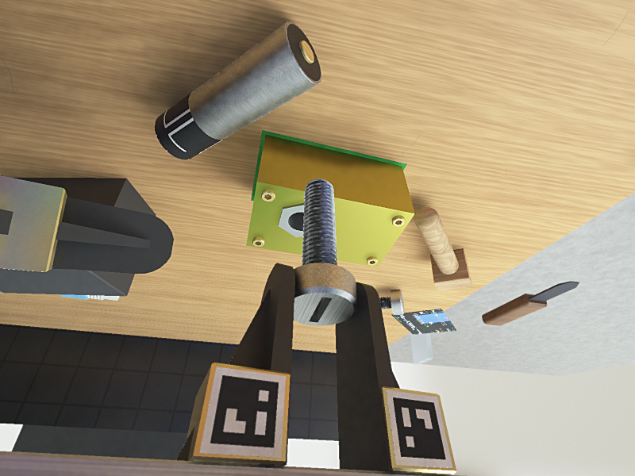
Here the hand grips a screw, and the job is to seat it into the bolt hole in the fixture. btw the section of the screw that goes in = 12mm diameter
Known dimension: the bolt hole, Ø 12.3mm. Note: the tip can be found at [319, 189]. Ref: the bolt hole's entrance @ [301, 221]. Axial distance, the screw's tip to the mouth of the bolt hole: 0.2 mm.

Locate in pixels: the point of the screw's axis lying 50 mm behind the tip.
[319, 296]
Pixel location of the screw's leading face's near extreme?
[319, 178]
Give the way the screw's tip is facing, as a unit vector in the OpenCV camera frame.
[0.00, -0.76, 0.65]
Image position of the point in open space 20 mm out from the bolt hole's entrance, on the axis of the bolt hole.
[300, 257]
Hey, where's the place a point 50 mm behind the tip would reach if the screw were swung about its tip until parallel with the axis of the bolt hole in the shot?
[319, 296]
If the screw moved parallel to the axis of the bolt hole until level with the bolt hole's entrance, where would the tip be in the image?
[319, 189]
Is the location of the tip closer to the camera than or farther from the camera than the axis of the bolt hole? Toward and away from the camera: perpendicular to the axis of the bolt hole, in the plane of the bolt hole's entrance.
Closer
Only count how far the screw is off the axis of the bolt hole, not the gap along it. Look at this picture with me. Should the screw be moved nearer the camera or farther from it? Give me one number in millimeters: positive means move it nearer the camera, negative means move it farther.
-19.5 mm
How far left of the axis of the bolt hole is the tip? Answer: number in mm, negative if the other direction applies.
-7.2
